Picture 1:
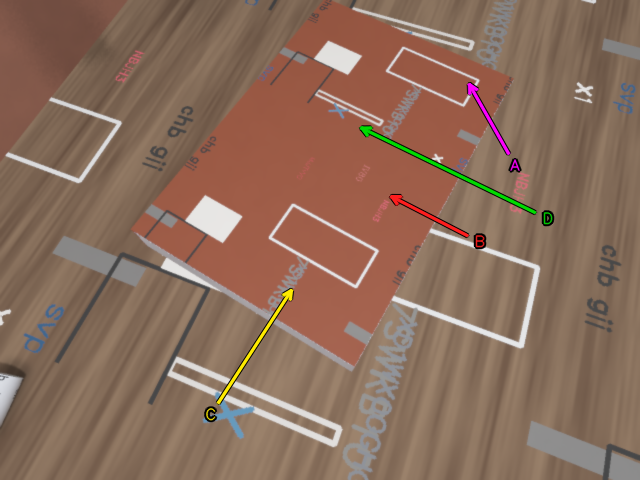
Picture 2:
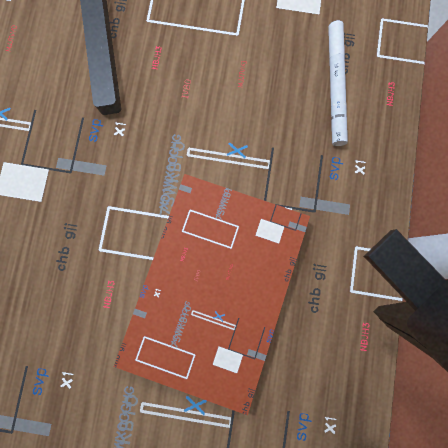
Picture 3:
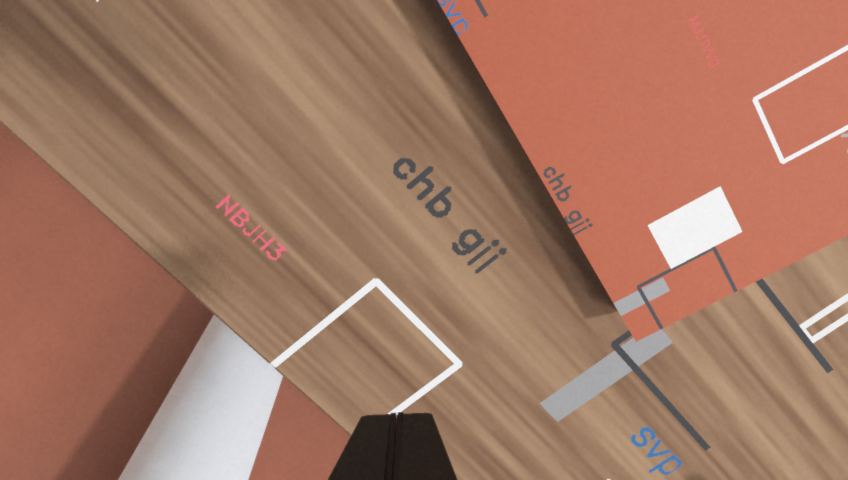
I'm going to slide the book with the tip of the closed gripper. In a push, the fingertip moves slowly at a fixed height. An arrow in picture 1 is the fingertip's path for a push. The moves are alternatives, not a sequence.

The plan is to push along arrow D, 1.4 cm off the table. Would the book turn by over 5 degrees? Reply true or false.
true

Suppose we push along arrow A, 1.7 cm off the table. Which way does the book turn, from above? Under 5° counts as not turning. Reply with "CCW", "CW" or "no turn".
CCW
